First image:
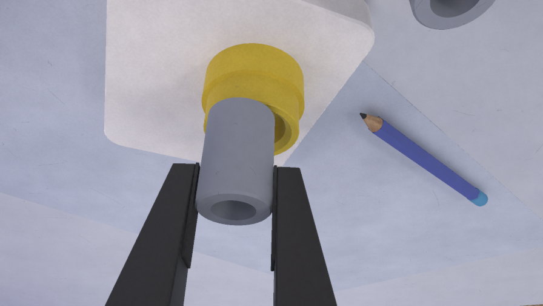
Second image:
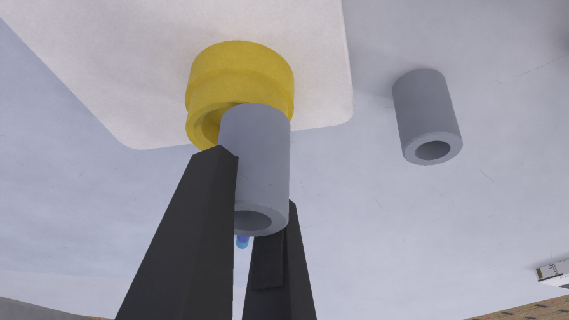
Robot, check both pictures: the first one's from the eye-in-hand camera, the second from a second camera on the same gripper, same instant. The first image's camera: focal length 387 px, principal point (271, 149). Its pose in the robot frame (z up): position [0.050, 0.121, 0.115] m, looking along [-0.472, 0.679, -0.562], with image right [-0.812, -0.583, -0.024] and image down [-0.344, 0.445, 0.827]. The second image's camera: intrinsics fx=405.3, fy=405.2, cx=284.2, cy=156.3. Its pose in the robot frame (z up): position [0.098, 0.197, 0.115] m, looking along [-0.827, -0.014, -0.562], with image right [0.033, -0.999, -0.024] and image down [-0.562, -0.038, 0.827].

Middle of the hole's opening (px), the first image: (251, 133)
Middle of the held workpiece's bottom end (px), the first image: (241, 119)
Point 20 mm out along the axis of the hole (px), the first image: (247, 185)
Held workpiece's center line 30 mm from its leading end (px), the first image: (233, 207)
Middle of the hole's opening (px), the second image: (236, 135)
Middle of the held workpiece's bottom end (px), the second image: (255, 126)
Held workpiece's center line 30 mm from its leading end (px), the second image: (248, 218)
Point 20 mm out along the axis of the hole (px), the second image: (230, 190)
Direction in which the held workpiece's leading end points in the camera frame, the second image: [0.02, -0.83, 0.56]
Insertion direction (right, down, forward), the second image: [0.02, -0.83, 0.56]
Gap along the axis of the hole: 2.1 mm
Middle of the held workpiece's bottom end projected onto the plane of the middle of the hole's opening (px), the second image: (256, 120)
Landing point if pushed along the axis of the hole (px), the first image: (241, 114)
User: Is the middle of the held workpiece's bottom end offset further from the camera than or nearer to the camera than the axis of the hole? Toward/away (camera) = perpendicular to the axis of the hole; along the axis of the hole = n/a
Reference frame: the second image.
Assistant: Nearer
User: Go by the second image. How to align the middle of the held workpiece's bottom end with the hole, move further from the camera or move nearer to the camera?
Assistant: Further
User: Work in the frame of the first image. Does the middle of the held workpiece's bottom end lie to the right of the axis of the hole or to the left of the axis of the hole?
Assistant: Left
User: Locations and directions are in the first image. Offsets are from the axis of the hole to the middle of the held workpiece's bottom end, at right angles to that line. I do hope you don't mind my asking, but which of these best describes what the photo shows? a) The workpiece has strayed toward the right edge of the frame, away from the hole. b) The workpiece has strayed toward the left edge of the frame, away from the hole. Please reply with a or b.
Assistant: b
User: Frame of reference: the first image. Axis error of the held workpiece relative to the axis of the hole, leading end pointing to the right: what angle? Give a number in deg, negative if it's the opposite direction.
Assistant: 0
